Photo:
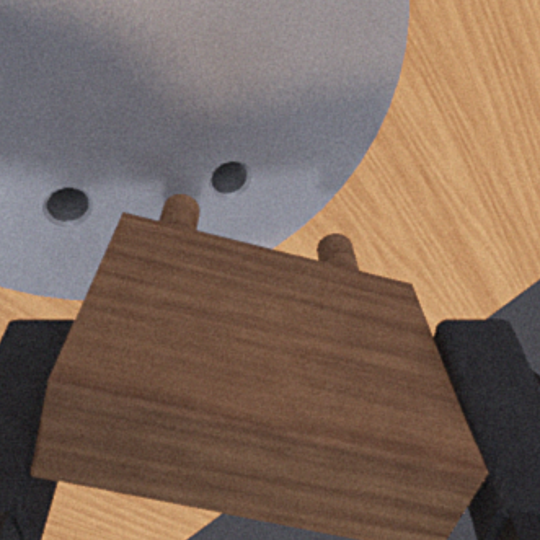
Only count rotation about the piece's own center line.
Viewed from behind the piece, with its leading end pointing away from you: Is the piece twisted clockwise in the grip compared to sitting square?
Yes
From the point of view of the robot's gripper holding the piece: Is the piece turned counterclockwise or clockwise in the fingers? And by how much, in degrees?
16.1 degrees clockwise
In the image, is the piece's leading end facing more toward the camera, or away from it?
Away
